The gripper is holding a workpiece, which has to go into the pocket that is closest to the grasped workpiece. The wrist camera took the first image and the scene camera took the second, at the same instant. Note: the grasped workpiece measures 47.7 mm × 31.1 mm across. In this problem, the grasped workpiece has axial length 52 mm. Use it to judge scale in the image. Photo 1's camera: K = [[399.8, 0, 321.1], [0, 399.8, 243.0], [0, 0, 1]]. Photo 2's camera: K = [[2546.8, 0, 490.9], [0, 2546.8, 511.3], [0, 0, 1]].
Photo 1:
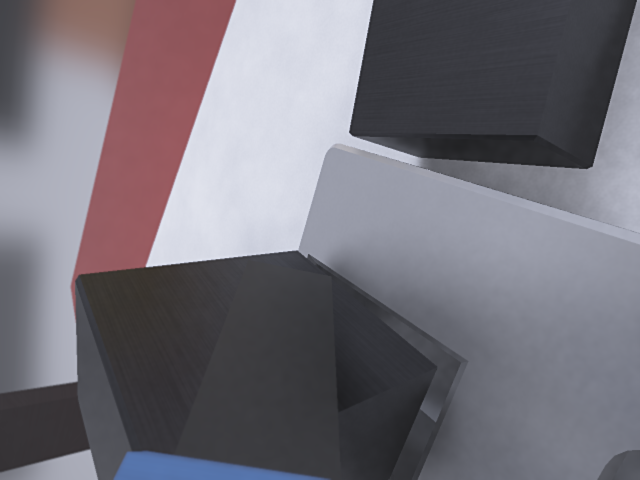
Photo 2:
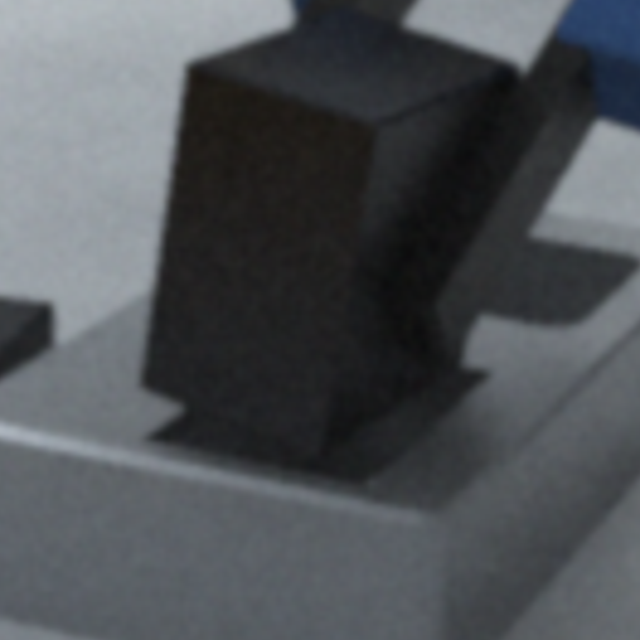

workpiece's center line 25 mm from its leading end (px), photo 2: (332,230)

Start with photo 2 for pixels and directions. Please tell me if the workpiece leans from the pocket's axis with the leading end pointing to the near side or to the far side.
far side

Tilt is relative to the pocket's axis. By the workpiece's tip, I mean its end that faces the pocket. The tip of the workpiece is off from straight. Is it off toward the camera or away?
away
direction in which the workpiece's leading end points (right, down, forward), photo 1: [0.78, -0.08, 0.62]
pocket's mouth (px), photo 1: (349,362)

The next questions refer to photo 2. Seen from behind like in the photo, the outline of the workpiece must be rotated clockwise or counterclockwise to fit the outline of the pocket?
counterclockwise

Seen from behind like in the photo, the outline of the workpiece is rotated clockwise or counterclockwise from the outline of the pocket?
clockwise
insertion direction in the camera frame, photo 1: [0.75, 0.05, 0.66]
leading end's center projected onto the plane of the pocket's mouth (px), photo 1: (351,349)
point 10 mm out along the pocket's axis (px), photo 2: (328,343)
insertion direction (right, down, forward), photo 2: [-0.06, 0.91, 0.40]
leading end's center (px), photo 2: (306,380)
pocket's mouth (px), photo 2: (326,404)
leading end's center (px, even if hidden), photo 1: (341,351)
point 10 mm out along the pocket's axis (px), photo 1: (319,368)
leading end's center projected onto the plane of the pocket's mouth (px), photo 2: (305,402)

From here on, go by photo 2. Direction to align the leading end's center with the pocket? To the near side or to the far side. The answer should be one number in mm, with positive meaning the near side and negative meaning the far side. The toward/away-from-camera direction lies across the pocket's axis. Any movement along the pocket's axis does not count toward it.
1
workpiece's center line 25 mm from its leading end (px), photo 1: (248,382)

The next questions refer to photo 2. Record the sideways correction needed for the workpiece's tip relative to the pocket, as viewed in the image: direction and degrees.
Right, 7°

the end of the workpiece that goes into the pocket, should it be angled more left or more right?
right
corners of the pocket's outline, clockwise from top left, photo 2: (159,437), (296,338), (479,373), (359,479)
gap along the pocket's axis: 4 mm
